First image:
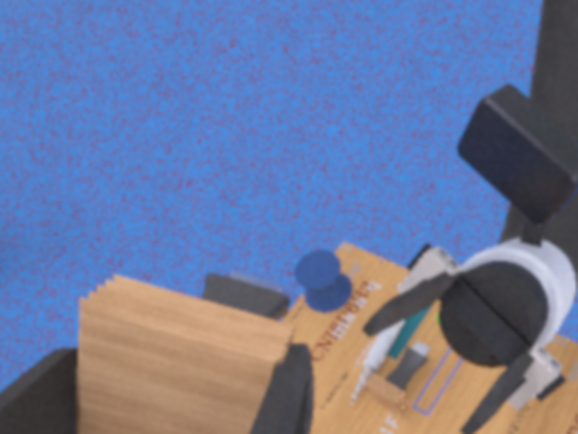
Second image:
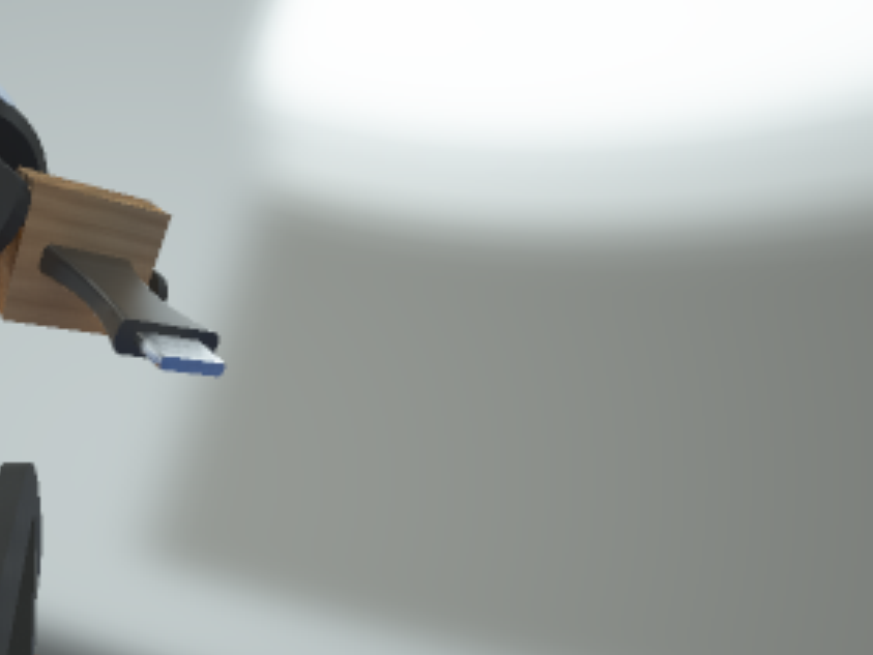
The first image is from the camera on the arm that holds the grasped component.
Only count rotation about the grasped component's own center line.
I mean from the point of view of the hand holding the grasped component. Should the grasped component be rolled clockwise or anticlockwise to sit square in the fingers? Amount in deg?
anticlockwise, 19.1°
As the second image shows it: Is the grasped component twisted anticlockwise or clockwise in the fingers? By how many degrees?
anticlockwise, 19.1°
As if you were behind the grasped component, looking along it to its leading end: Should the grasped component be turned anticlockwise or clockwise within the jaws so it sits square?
anticlockwise
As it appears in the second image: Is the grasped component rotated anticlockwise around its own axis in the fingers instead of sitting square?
yes
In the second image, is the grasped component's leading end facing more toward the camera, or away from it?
toward
